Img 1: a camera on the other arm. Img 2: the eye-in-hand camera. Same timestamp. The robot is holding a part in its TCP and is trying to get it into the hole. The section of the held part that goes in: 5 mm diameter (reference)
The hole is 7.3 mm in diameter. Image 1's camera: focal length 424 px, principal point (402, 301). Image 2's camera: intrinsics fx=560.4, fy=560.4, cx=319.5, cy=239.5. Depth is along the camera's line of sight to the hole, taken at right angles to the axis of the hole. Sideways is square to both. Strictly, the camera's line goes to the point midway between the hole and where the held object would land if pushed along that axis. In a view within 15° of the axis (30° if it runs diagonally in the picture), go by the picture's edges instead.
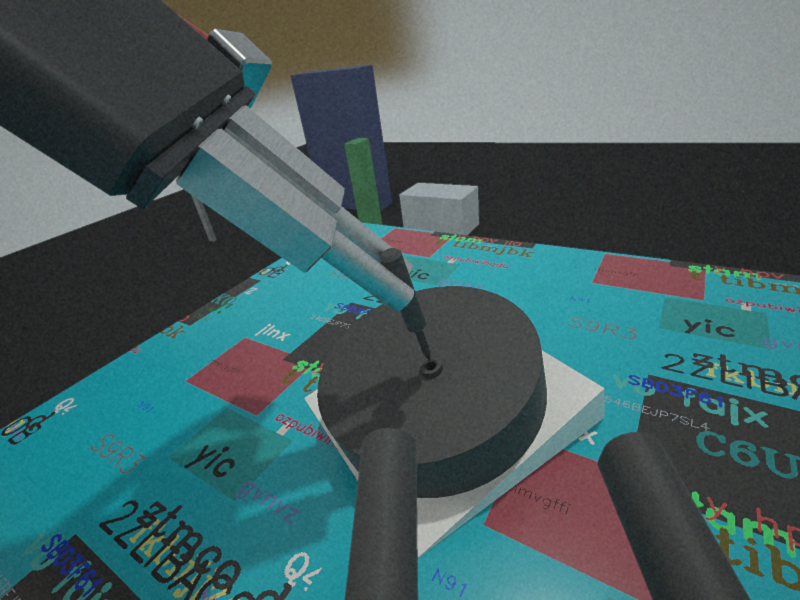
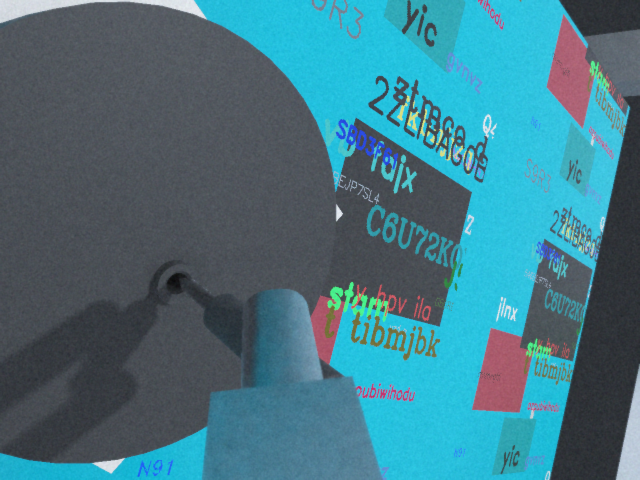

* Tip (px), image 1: (429, 360)
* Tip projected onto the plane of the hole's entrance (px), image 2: (178, 277)
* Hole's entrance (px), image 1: (430, 364)
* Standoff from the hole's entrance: 1 mm
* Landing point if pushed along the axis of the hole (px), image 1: (430, 361)
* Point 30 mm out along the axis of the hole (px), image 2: (221, 320)
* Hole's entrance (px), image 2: (178, 284)

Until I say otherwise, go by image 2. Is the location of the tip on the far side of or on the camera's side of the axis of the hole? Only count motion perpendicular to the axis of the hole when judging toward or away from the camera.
Camera's side

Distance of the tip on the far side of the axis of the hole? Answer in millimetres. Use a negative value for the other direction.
-2
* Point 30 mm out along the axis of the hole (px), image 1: (416, 329)
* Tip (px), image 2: (179, 278)
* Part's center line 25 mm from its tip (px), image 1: (418, 331)
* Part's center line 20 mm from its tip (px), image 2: (207, 301)

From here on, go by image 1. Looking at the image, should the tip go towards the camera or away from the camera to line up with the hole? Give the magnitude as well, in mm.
2 mm towards
